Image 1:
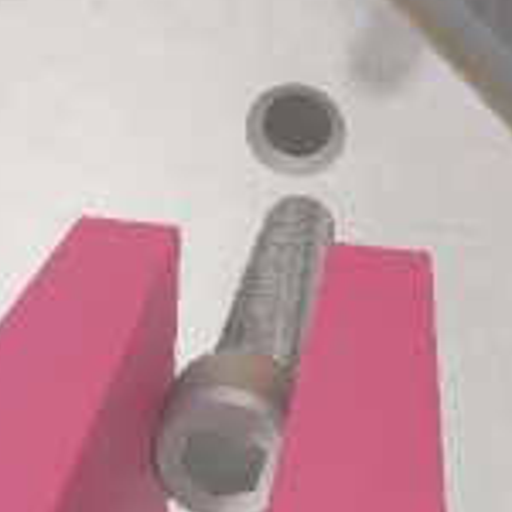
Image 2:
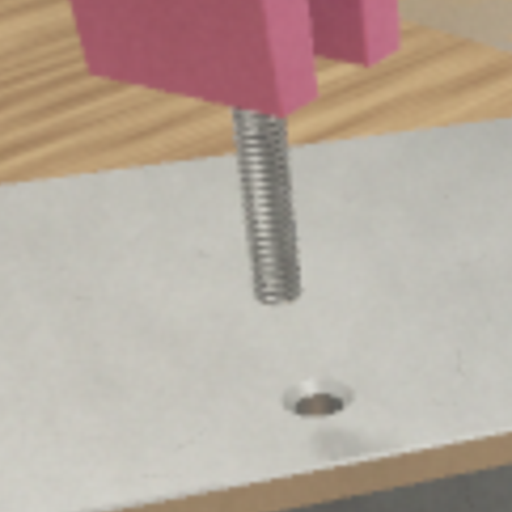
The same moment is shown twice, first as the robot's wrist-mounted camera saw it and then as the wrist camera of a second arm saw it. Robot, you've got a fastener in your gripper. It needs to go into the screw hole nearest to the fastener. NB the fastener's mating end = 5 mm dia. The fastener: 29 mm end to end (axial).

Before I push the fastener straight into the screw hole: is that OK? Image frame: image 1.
No. Move the fastener 2.3 mm left and 1.3 mm closer to the camera. Then push it straight in.
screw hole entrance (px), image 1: (295, 131)
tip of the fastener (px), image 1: (299, 226)
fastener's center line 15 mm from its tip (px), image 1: (266, 328)
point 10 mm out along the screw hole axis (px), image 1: (277, 185)
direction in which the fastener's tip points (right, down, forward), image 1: [0.06, -0.30, 0.95]
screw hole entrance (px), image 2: (317, 397)
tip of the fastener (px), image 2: (277, 294)
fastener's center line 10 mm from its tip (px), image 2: (267, 199)
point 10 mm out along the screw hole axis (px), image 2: (306, 312)
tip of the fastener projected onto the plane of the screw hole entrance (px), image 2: (293, 402)
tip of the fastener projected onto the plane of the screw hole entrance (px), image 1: (319, 155)
